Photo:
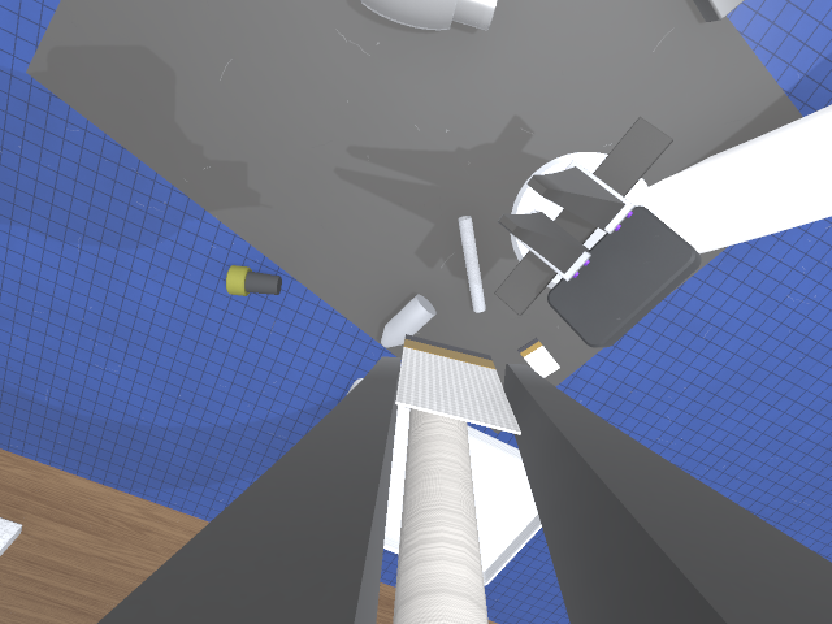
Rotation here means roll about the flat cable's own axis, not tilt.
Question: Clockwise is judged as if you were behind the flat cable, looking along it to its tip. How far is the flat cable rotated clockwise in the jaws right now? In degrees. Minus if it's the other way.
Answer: +11

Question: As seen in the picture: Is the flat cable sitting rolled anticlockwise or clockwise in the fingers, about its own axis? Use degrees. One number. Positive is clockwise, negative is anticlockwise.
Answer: +11

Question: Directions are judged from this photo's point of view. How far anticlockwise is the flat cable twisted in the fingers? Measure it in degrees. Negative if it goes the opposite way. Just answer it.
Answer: -11
